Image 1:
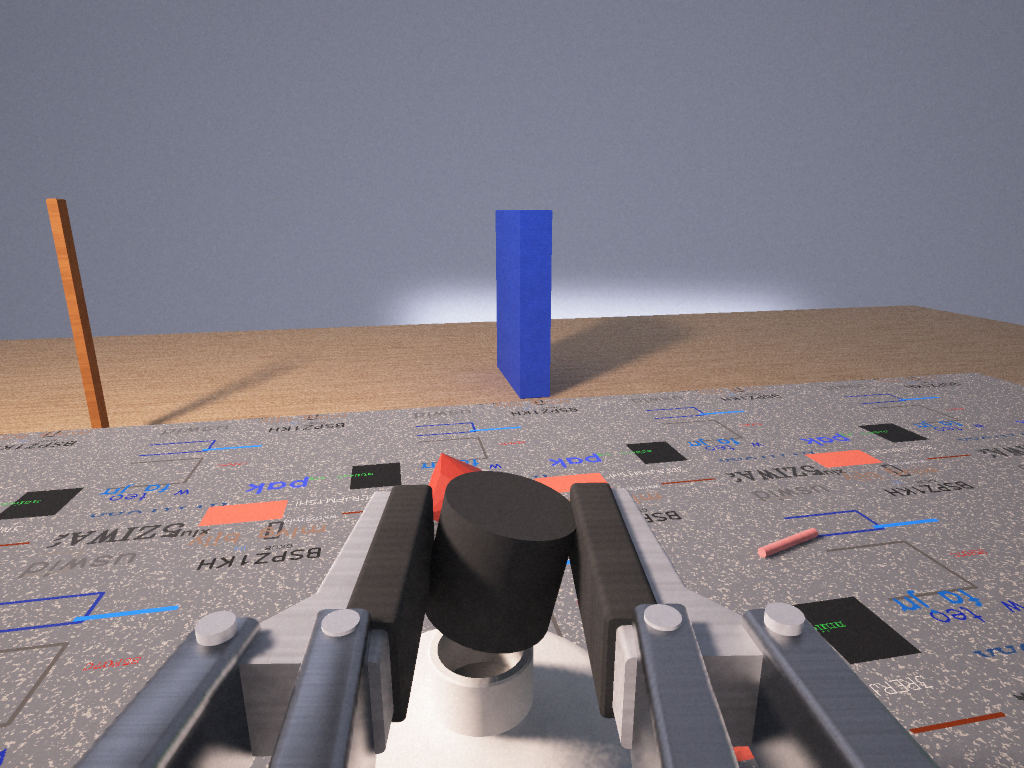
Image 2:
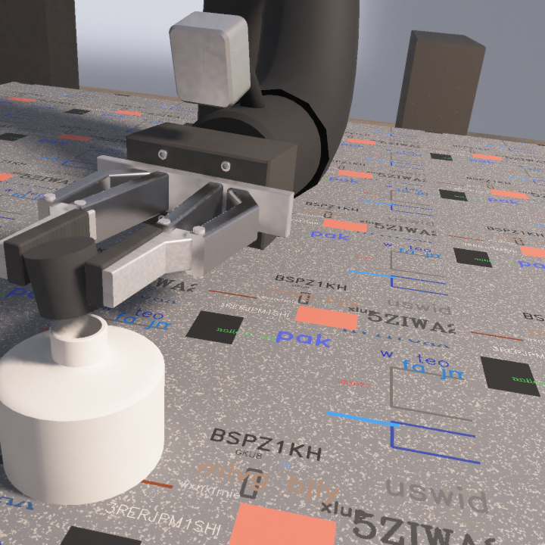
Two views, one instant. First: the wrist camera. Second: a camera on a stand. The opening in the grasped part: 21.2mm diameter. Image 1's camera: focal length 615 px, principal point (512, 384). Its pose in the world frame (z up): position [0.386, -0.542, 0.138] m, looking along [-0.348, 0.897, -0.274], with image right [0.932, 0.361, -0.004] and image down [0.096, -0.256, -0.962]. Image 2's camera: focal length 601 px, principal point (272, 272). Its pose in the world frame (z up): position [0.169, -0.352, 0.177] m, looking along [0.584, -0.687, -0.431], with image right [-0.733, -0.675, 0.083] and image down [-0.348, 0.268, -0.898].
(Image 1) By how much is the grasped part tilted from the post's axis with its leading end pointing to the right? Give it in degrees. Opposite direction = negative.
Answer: -13
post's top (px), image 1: (480, 646)
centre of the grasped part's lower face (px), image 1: (486, 608)
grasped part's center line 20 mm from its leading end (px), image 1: (509, 515)
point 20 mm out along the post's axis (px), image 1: (478, 554)
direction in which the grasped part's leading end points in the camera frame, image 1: [-0.22, 0.94, 0.28]
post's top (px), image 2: (78, 326)
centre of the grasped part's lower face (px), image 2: (74, 305)
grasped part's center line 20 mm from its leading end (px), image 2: (61, 254)
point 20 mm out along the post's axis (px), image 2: (75, 277)
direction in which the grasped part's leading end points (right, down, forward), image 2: [0.12, 0.93, 0.35]
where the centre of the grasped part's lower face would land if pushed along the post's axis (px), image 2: (75, 325)
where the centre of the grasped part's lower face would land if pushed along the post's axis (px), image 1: (486, 645)
